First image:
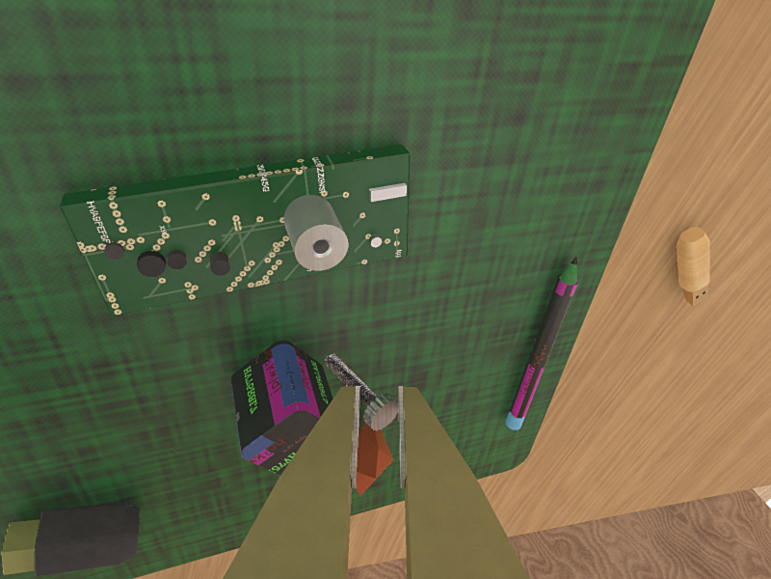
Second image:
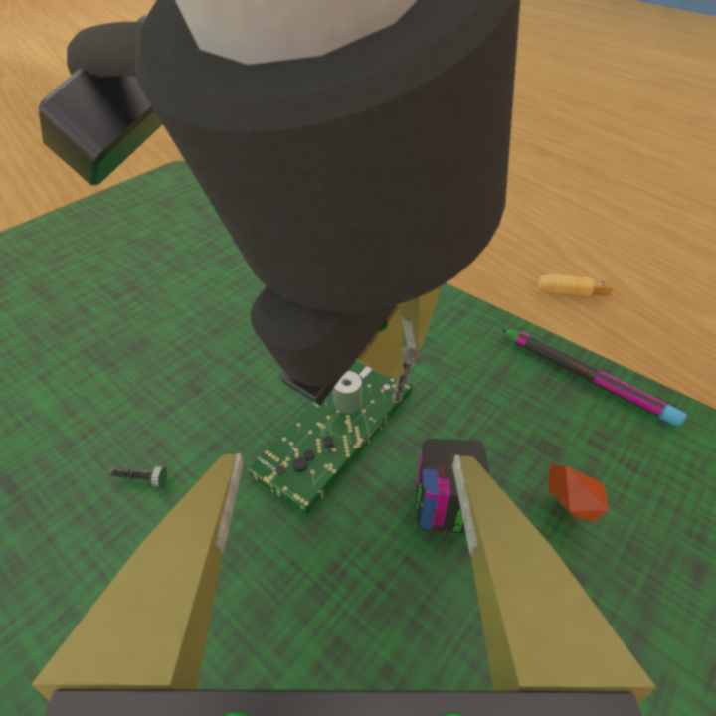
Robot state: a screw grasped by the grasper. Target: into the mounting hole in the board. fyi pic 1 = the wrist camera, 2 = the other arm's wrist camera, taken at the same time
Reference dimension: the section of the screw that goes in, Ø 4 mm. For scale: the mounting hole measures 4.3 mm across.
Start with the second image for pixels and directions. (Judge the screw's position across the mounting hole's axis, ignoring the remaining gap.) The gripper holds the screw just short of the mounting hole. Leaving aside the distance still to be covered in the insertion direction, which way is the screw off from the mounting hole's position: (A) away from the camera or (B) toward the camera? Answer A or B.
B
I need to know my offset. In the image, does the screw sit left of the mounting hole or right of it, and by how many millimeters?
Right of it, 23 mm
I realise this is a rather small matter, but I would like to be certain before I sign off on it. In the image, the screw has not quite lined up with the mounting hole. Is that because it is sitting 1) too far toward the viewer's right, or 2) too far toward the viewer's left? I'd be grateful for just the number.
1
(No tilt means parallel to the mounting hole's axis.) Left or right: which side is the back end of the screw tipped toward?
Right
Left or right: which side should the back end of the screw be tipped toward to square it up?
Left
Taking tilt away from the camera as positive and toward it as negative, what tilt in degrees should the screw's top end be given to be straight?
-16.9°
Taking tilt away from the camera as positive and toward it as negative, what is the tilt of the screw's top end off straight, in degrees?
+16.9°
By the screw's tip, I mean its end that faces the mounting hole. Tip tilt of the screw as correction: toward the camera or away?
As correction, the tip should be tilted 16.9° away from the camera.
